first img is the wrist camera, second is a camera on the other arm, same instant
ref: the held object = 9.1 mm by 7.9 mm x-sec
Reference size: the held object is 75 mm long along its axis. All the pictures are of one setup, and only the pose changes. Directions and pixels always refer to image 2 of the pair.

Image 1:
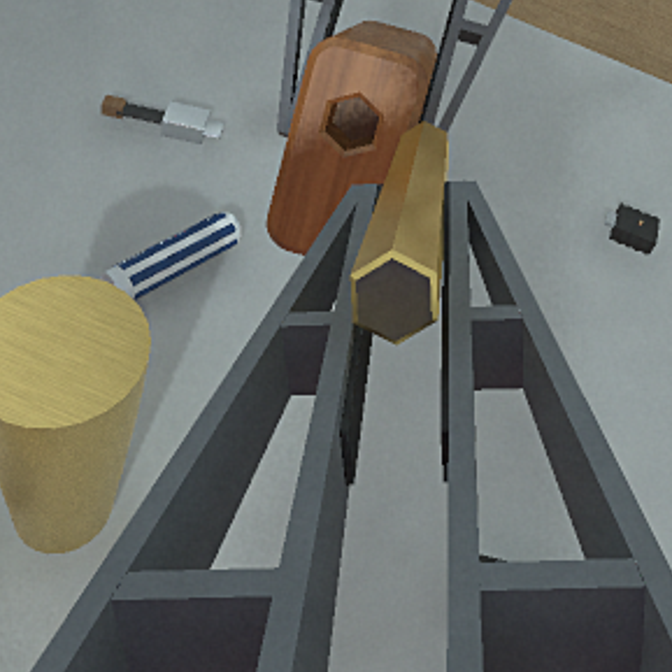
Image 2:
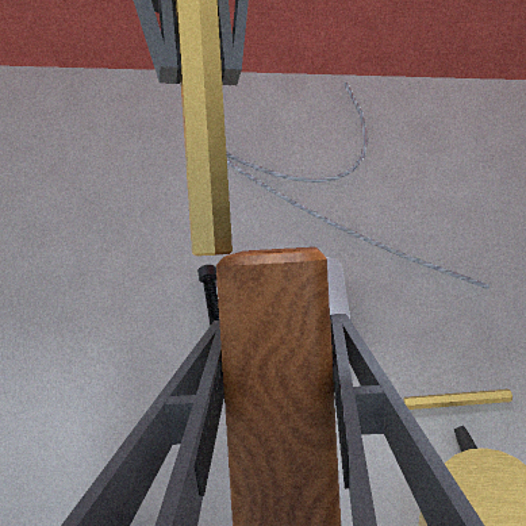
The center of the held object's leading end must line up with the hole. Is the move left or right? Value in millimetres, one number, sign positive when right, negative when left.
+13.2
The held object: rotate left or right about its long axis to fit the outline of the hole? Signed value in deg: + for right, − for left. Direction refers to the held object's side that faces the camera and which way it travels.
-17.8
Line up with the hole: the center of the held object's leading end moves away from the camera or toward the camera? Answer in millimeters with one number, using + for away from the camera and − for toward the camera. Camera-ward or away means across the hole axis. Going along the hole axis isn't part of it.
-1.8
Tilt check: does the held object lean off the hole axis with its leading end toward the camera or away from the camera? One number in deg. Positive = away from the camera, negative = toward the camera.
0.0

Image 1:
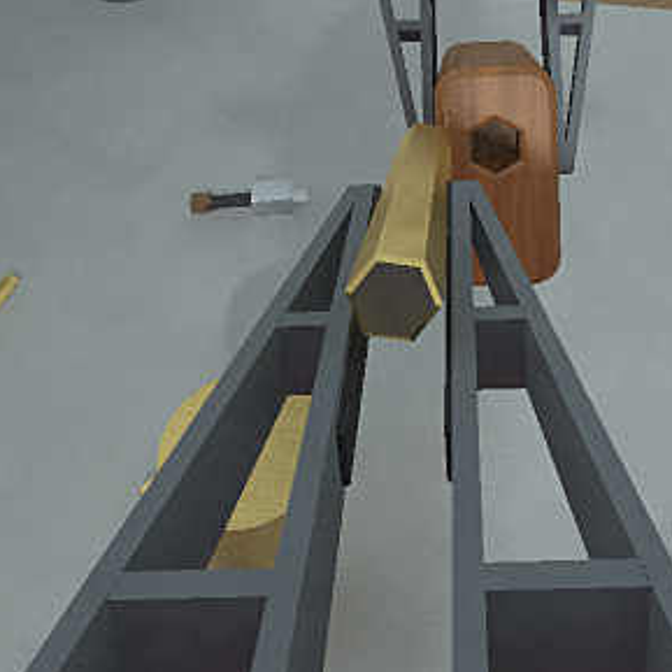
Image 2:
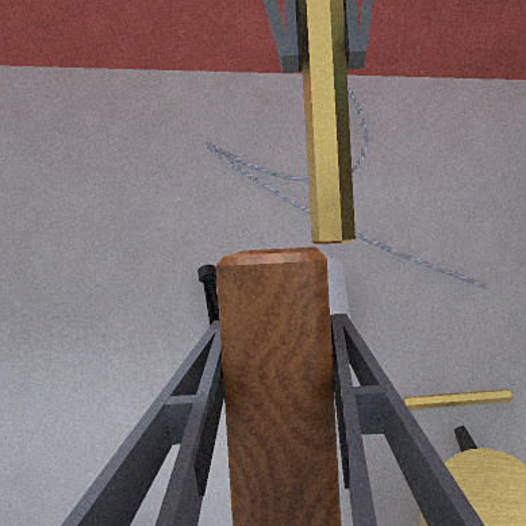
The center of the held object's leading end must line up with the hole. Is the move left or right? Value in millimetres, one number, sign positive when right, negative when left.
-12.1
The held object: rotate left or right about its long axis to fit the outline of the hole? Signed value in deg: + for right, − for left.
-19.7
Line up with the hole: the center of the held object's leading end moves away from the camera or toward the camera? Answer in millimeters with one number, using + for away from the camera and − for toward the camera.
+1.0
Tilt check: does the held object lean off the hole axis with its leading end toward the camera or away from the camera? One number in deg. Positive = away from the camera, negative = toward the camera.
0.0

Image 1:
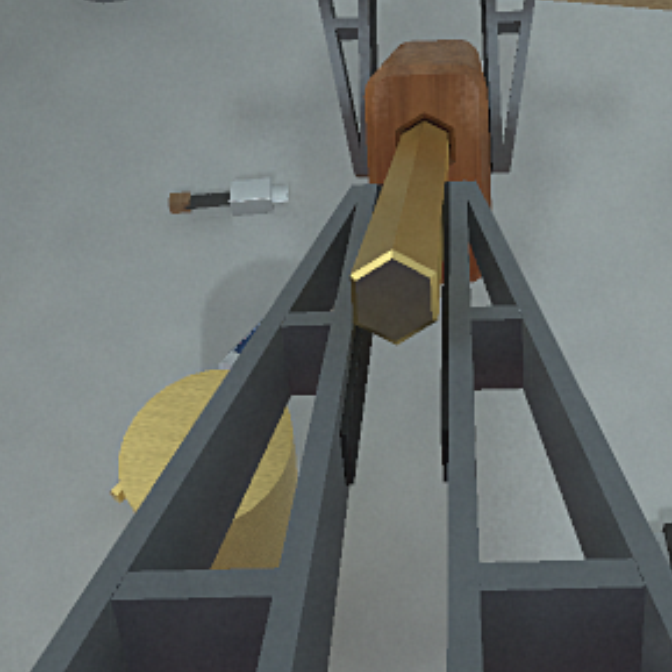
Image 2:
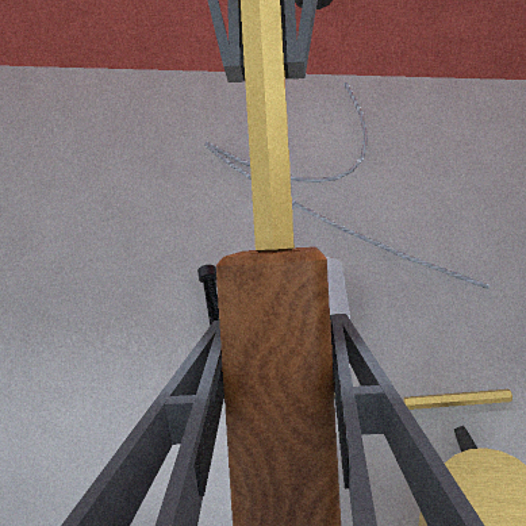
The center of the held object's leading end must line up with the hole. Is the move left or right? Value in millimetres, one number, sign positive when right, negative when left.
0.0
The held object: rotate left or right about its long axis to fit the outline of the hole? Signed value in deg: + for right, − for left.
0.0
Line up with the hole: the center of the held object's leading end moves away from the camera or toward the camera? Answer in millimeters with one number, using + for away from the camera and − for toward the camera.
0.0
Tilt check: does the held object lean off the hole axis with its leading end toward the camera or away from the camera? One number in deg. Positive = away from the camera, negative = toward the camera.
0.0

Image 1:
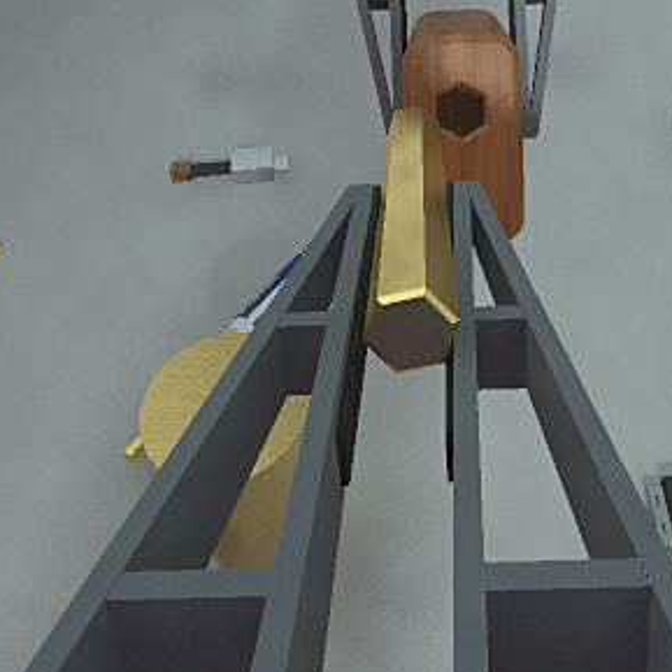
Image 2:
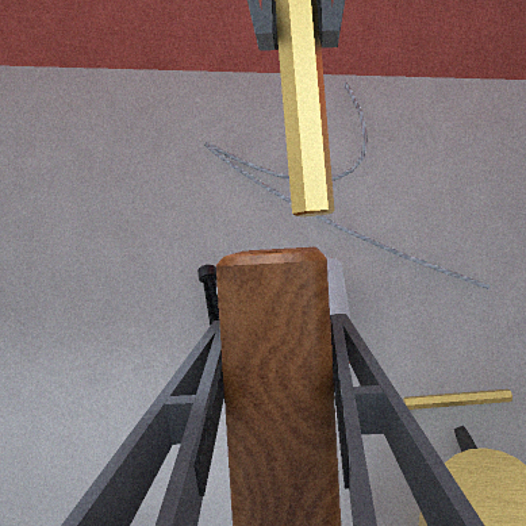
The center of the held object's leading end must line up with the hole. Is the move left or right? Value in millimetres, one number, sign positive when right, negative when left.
-8.4
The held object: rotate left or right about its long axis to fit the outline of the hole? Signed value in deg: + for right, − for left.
+19.4
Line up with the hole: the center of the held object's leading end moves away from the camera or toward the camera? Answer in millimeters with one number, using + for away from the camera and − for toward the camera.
-0.8
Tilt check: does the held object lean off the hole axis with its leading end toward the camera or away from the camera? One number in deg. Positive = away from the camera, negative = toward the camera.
-3.1

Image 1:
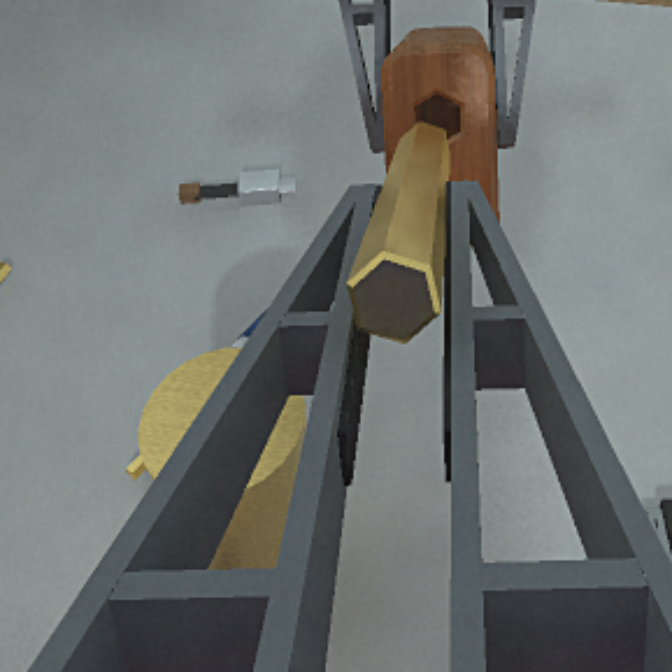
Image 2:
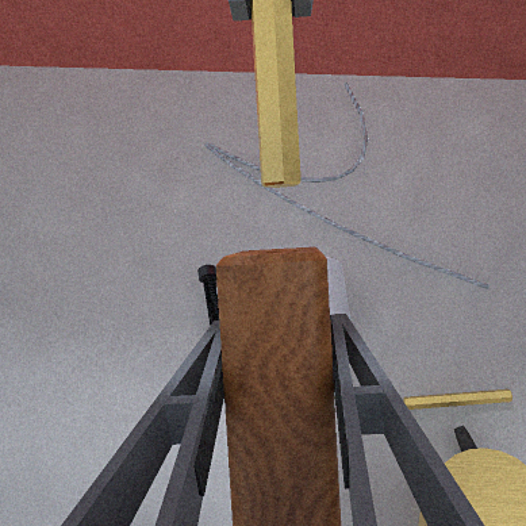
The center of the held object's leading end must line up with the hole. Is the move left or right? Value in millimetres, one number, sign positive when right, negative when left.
-2.0
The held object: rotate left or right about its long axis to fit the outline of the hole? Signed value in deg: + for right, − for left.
-10.1
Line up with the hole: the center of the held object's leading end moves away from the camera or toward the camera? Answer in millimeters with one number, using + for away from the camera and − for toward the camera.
-2.2
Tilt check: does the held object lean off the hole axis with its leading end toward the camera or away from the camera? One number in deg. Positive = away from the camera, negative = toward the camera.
0.0
